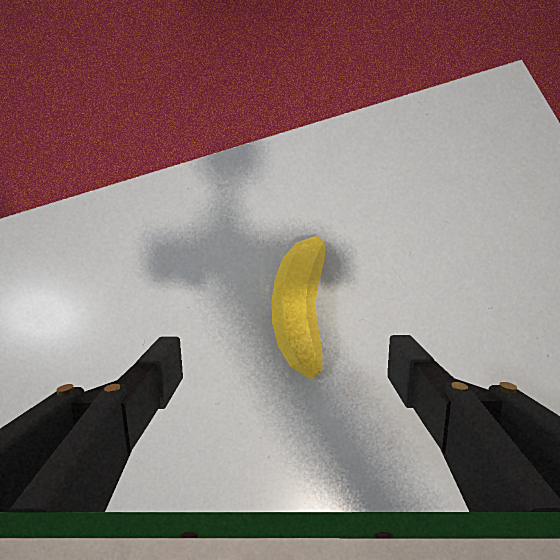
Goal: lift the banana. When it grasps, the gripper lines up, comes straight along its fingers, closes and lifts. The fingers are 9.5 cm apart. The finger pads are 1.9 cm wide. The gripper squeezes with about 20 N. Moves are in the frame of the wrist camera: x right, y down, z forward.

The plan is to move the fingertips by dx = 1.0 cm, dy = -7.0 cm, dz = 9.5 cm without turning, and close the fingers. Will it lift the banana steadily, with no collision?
No.

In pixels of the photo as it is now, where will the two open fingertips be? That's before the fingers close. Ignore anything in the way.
(233, 234) and (360, 233)

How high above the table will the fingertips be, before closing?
4.0 cm

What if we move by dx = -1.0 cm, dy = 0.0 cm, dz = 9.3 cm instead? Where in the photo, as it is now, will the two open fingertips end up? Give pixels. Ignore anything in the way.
(205, 328) and (333, 327)

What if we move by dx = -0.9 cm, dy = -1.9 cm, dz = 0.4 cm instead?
(165, 315) and (366, 313)

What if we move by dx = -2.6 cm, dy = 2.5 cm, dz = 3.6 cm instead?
(155, 386) and (322, 385)

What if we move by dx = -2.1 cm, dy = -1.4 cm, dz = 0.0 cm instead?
(136, 328) and (342, 326)
